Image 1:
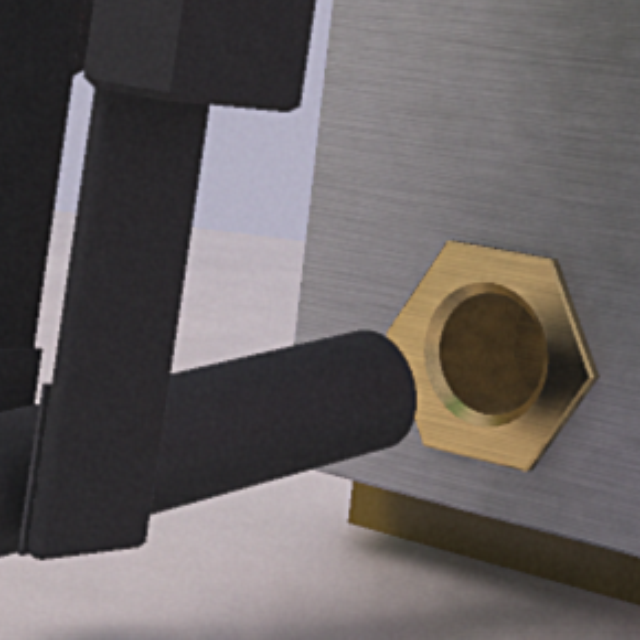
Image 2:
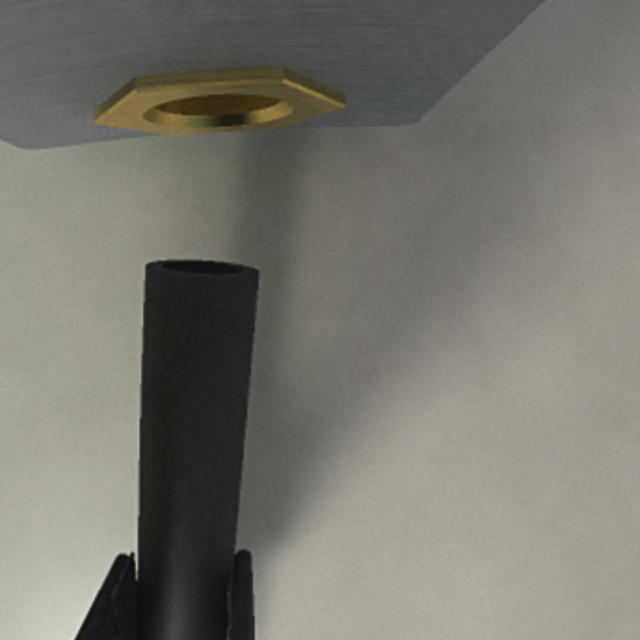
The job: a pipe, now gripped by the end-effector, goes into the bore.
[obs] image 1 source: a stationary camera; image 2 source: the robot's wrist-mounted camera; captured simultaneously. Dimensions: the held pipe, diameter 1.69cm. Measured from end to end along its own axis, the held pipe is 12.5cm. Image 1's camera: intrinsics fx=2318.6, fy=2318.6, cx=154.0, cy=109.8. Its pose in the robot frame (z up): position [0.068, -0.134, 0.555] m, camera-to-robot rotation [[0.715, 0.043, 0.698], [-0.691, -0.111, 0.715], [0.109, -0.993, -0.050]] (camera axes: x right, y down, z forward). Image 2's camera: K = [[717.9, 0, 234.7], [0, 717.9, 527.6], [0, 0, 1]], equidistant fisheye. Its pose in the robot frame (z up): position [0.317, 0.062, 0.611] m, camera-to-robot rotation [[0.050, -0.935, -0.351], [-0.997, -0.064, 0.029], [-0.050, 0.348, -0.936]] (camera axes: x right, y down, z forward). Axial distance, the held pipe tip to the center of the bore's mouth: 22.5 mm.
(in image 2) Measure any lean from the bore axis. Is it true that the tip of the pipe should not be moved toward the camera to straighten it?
Yes
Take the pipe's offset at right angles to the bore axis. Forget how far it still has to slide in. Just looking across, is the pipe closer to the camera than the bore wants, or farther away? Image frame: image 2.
farther away
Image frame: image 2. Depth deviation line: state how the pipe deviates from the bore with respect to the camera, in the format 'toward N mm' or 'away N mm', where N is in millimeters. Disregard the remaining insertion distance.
away 4.8 mm
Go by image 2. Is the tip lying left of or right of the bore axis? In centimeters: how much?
0.34 cm left
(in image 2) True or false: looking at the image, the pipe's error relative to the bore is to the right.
False
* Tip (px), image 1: [372, 389]
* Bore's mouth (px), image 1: [484, 354]
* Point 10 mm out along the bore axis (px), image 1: [447, 357]
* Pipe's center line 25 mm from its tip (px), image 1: [243, 422]
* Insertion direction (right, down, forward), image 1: [0.64, 0.03, 0.77]
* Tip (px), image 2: [202, 267]
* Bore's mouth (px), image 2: [218, 112]
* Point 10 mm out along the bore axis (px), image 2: [221, 179]
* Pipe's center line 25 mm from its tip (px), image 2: [193, 423]
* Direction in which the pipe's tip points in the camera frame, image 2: [0.08, -0.87, -0.48]
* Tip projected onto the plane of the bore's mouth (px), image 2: [194, 120]
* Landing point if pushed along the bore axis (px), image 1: [459, 380]
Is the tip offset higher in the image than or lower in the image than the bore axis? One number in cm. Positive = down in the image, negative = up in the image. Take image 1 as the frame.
0.34
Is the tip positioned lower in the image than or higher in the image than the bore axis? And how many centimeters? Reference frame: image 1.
0.34 cm lower
